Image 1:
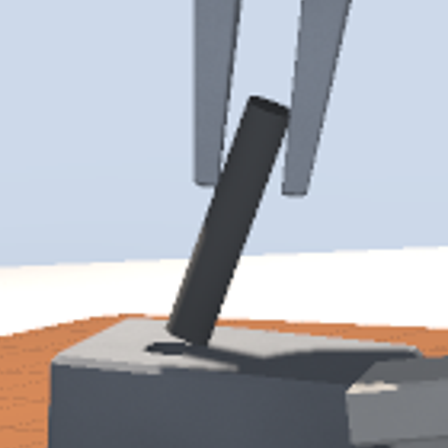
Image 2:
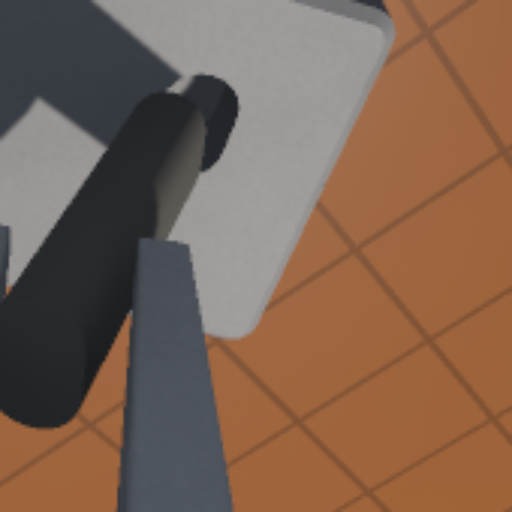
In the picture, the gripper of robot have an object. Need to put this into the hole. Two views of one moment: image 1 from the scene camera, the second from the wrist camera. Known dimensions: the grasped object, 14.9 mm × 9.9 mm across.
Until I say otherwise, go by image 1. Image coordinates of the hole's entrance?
(170, 348)
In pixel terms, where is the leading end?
(188, 333)
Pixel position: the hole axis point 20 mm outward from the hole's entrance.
(174, 255)
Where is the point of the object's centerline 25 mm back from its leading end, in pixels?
(227, 225)
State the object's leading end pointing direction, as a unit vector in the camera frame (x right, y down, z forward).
[-0.34, 0.90, 0.25]
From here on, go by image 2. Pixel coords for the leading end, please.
(165, 145)
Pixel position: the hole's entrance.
(192, 126)
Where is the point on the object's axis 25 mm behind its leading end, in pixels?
(112, 234)
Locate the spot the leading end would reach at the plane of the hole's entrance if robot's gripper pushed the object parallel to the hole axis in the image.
(164, 133)
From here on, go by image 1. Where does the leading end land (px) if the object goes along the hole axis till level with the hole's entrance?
(187, 348)
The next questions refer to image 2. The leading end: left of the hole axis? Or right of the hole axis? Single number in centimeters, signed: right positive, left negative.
-0.37
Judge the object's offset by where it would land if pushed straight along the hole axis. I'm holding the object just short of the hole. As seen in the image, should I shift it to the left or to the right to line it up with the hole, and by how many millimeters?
To the right, 3.7 mm
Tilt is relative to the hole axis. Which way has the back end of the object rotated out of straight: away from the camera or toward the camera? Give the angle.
Toward the camera, 7°
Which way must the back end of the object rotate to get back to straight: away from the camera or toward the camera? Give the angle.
Away from the camera, 7°
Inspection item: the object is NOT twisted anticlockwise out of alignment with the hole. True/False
False
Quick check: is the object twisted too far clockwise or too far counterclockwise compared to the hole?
counterclockwise
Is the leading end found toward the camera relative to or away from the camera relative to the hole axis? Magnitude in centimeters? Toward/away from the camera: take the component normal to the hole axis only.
0.04 cm away
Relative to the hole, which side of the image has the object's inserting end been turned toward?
Right
